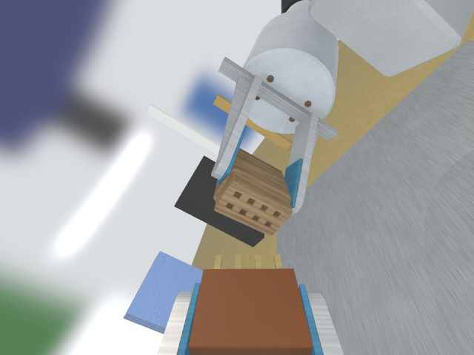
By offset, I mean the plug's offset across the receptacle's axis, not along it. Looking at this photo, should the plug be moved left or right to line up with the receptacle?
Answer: It should be moved right.

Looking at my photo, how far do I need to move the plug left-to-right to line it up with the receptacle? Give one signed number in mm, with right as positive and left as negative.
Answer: +3.9 mm

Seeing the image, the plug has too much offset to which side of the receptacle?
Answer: The left

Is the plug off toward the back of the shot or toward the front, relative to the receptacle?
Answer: Toward the back

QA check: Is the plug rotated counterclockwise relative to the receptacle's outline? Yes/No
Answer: Yes

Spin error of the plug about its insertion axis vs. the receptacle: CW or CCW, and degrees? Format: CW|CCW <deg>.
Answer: CCW 32
